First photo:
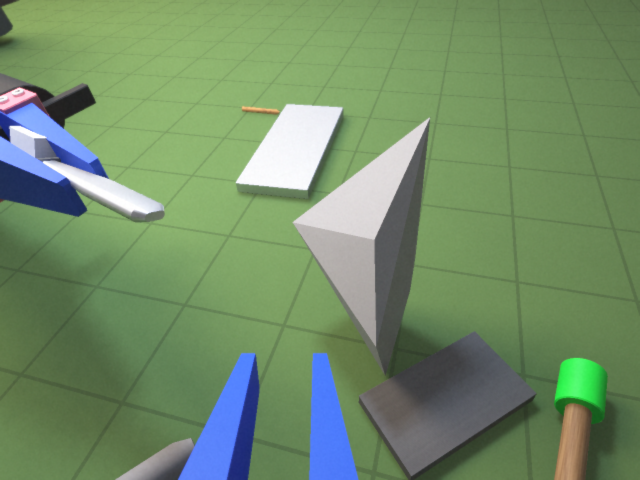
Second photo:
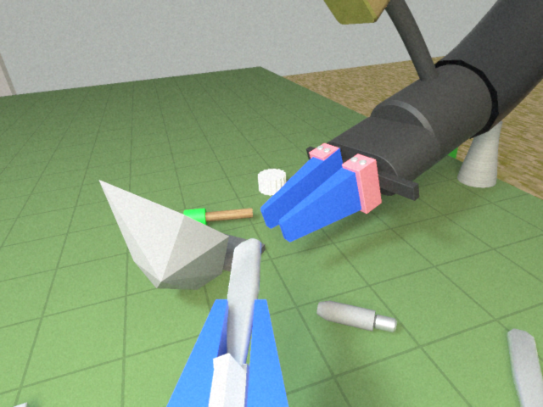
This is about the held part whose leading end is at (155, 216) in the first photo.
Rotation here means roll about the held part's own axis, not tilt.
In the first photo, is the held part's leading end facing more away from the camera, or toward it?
toward

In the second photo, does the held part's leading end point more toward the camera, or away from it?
away

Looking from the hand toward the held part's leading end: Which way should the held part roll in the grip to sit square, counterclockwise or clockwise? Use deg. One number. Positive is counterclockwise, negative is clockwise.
-28.0
